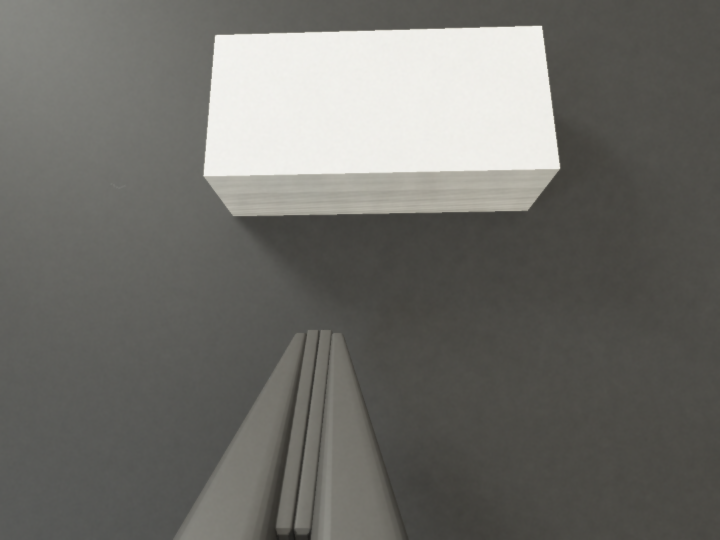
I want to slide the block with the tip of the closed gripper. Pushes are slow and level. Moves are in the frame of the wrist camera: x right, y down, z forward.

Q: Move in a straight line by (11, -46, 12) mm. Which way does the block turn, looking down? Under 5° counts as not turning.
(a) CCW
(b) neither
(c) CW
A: b

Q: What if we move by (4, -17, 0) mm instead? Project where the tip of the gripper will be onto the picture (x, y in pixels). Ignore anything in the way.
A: (342, 258)
